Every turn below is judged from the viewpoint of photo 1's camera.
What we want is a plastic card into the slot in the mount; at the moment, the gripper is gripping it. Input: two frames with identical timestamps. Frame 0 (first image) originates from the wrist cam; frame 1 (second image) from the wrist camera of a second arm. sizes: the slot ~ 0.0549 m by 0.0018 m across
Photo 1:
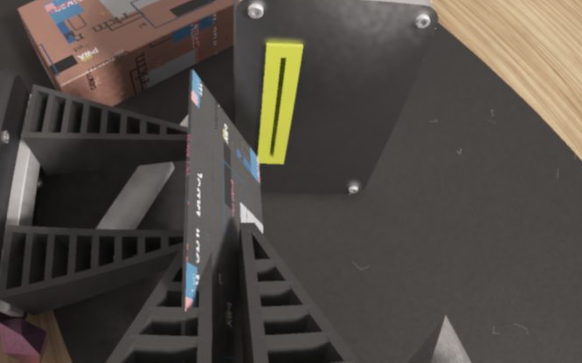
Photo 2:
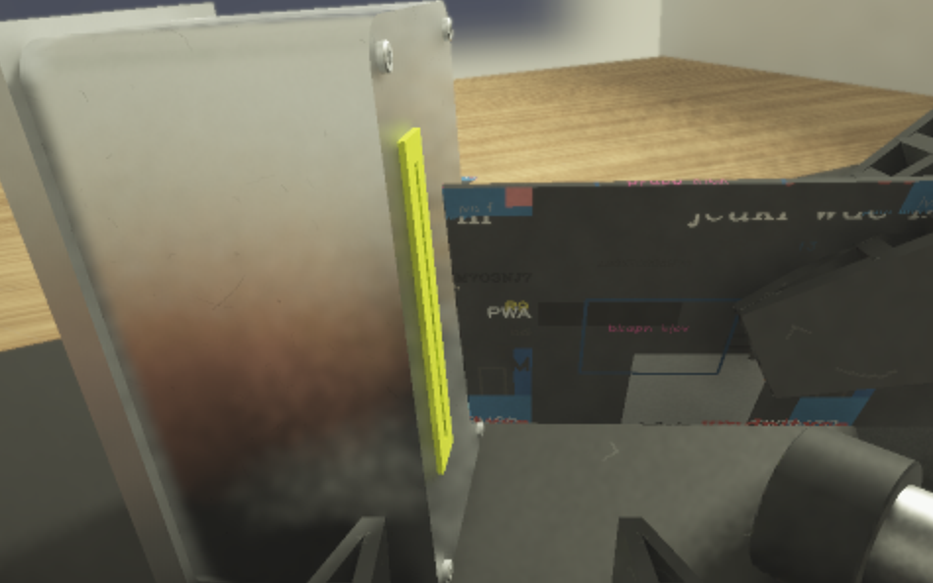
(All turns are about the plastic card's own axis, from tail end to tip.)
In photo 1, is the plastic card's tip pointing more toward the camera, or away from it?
Away
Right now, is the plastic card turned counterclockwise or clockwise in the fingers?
Counterclockwise
